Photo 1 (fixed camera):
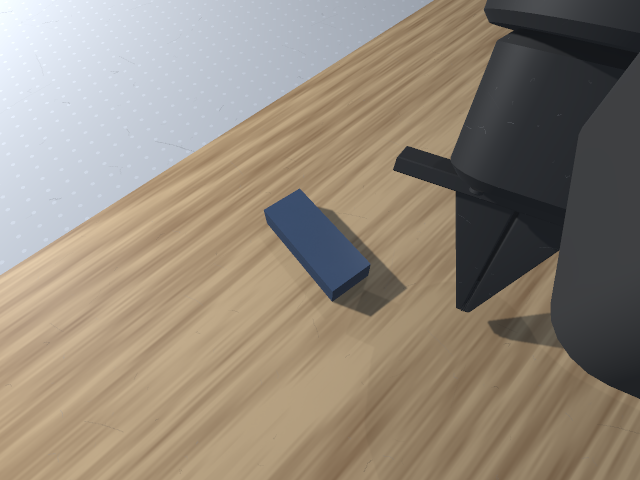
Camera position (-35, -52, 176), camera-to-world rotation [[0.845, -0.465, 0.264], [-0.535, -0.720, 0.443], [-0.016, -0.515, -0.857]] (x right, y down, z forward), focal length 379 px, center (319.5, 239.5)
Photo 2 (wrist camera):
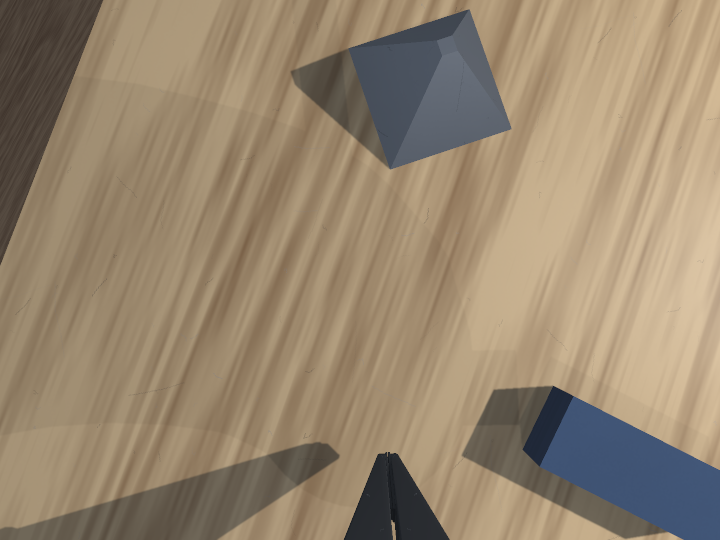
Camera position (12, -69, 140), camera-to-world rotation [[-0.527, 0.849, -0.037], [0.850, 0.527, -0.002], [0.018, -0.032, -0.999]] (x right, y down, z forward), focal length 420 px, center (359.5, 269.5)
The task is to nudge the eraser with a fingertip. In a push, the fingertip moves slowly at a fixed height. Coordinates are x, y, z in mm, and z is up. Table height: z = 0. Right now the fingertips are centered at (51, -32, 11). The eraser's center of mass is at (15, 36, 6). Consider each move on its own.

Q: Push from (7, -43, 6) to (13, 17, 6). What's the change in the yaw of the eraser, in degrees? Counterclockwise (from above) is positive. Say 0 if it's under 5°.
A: 0

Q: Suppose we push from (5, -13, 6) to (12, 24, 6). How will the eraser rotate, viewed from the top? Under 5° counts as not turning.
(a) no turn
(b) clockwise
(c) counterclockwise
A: a

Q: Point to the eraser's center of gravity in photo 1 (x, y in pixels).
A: (315, 242)

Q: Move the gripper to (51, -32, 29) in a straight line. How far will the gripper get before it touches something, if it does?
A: All the way

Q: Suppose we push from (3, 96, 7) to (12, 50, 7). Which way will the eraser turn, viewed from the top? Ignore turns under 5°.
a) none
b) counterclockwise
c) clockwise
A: a

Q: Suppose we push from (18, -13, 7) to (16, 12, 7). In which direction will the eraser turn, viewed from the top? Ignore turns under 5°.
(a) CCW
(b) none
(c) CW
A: b

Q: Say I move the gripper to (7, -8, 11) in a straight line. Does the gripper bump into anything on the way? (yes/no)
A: no
